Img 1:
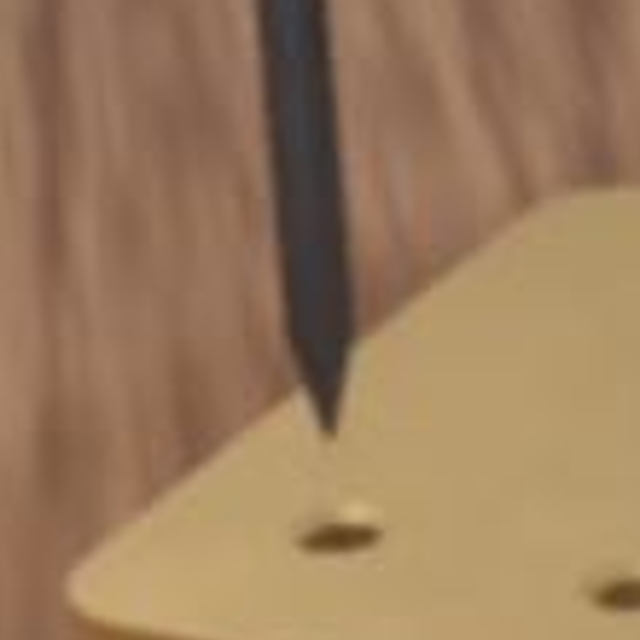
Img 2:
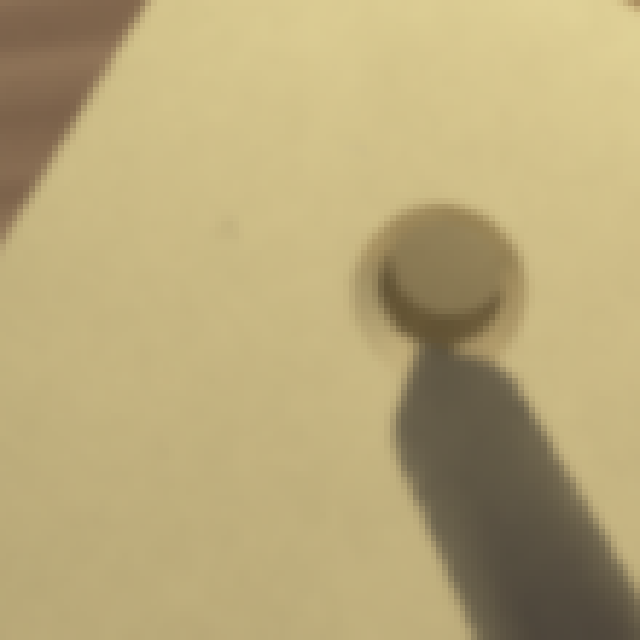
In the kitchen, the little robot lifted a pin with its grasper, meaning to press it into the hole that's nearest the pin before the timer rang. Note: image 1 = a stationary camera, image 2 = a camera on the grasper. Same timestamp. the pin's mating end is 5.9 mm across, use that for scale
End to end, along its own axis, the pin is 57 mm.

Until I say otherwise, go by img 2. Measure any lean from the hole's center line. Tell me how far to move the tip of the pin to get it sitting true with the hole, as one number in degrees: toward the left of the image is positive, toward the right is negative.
-16°
